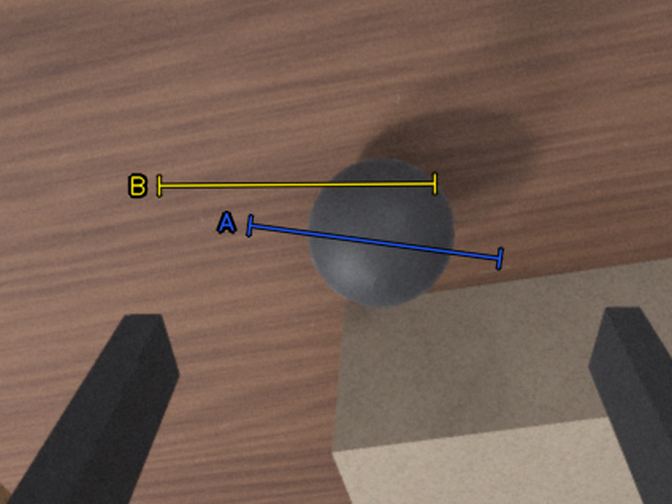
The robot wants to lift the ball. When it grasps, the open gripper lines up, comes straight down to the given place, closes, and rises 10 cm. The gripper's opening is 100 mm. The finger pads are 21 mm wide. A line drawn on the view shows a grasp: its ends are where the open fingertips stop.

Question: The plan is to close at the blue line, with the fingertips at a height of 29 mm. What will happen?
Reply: It's held firmly, and lifts cleanly.
